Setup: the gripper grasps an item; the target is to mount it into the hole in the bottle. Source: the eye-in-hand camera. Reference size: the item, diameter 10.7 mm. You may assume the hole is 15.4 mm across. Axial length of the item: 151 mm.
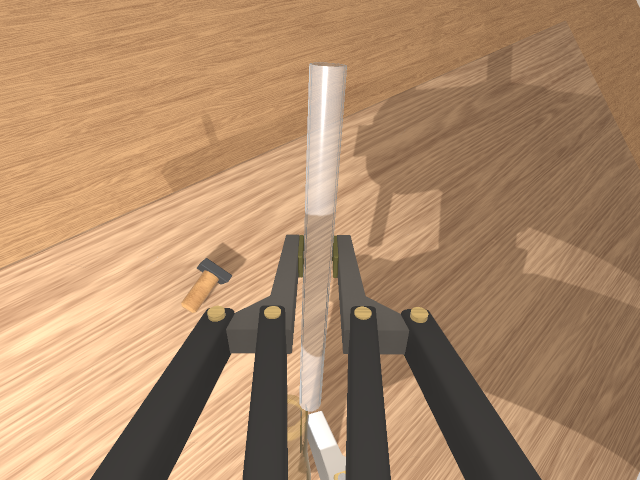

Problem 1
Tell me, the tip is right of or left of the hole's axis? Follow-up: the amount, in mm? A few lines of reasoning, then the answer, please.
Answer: Tip at (310, 401), hole at (286, 412)
Gap along the axis ≈ 6.9 mm
Pushed straight in, it lands at (309, 410)
Its miss has a component of 23.2 px right
Scale that way ≈ 2.0 px/mm
Offset = 23.2 / 2.0 = 11.6 mm
Answer: right, 11.6 mm

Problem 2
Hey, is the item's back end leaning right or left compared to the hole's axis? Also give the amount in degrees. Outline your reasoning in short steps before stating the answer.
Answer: Tip at (310, 401)
50 mm back along its center line: (314, 326)
If it were straight, that would be at (311, 327)
The difference has a component of 2.6 px right
At about 2.36 px/mm, that's 2.6 / 2.36 = 1.1 mm
Its back end leans asin(1.1 / 50) = 1° that way, so its tip points left
Answer: right, 1°

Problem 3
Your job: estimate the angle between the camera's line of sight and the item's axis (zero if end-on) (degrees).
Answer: 36°

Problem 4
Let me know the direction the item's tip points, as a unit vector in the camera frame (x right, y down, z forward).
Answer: [-0.04, 0.86, 0.51]
